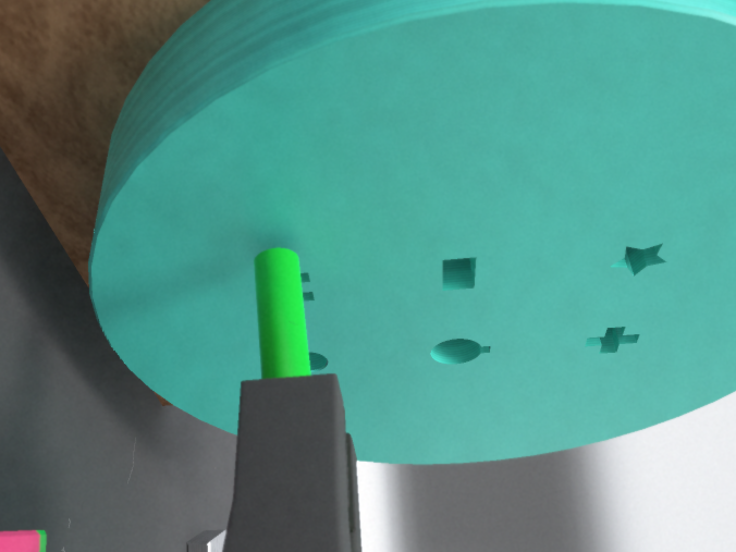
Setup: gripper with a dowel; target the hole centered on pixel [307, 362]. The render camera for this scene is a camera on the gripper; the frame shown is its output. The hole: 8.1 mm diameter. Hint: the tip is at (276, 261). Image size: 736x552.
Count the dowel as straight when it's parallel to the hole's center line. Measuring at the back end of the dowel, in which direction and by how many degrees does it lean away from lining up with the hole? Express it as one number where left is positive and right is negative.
-4.7°

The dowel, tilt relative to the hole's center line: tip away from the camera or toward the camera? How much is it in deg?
1.8 degrees toward

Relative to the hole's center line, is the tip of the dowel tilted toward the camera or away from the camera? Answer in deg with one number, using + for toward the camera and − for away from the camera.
1.8

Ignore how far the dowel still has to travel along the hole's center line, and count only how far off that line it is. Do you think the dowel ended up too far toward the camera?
Yes

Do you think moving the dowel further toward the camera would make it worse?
Yes

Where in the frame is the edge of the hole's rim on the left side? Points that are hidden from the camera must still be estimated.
(287, 362)

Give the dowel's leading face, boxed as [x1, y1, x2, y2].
[253, 248, 298, 273]

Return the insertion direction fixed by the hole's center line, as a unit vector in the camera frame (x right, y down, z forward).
[0.00, -0.82, 0.57]

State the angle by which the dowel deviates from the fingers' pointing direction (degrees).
4.8

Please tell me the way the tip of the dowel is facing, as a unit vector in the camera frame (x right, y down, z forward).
[-0.08, -0.83, 0.54]

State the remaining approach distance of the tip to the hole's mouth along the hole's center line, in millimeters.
3 mm

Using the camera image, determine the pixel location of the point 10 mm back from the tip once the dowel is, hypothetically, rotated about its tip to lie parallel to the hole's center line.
(275, 311)

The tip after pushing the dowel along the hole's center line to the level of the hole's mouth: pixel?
(276, 249)
